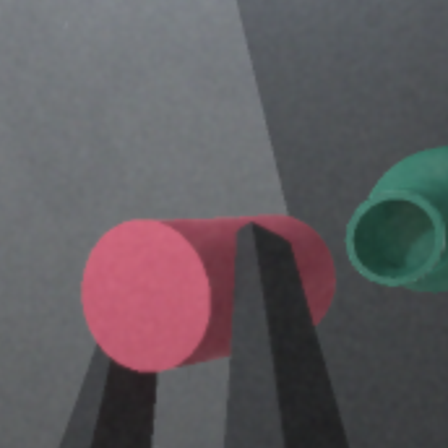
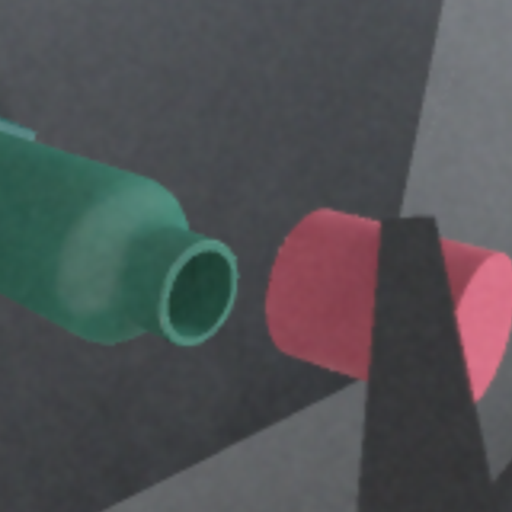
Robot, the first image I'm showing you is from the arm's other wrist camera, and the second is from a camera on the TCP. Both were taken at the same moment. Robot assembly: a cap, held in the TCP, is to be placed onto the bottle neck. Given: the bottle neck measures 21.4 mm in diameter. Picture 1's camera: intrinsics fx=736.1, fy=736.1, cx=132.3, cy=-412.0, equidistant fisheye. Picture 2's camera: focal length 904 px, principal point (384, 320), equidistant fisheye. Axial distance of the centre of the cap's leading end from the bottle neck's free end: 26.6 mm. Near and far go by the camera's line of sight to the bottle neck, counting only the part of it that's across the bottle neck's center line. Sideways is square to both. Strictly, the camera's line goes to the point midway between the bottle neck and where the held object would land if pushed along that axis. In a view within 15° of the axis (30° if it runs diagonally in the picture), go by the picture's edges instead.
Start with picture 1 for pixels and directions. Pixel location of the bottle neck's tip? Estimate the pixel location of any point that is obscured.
(393, 238)
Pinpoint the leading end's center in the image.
(272, 278)
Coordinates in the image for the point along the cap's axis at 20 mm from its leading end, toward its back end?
(196, 290)
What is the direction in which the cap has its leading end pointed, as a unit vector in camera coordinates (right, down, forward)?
[0.71, 0.54, 0.46]
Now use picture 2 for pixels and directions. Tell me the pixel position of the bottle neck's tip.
(201, 294)
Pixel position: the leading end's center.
(310, 282)
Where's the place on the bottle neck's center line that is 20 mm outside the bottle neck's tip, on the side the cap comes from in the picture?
(280, 328)
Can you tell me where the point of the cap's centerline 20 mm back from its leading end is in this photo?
(414, 313)
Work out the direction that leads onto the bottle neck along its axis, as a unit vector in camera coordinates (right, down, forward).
[-0.82, -0.31, 0.48]
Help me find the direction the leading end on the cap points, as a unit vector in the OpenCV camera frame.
[-0.86, -0.26, 0.44]
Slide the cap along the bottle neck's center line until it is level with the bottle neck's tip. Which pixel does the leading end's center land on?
(199, 241)
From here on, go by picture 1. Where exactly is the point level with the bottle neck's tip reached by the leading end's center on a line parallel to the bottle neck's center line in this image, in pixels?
(345, 255)
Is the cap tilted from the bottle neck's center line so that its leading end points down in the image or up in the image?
Down
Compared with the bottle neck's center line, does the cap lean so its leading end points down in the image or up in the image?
Down
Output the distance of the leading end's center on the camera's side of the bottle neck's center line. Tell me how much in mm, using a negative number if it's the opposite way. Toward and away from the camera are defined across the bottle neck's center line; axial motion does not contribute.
-11
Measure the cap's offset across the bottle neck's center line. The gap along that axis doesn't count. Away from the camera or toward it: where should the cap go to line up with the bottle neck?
Toward it
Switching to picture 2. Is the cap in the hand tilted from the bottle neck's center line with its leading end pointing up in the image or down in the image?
Down
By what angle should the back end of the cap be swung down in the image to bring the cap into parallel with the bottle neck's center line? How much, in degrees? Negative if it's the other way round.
+3
